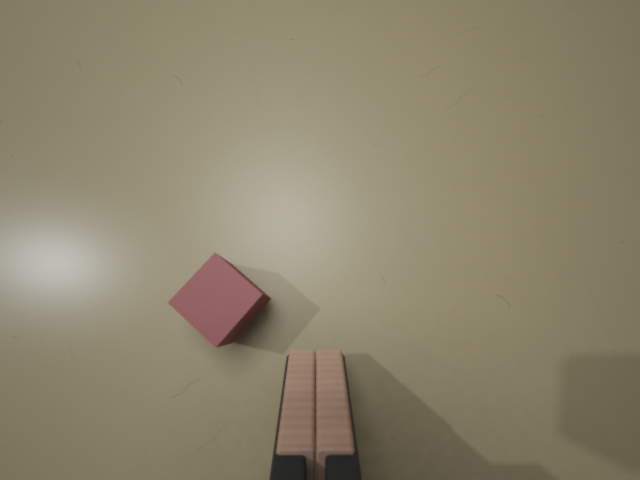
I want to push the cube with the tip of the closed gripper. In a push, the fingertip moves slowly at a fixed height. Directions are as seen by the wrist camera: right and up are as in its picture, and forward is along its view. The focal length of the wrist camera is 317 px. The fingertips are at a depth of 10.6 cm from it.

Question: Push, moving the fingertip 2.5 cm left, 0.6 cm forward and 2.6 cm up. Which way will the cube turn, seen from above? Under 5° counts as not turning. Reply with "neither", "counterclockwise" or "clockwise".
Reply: counterclockwise
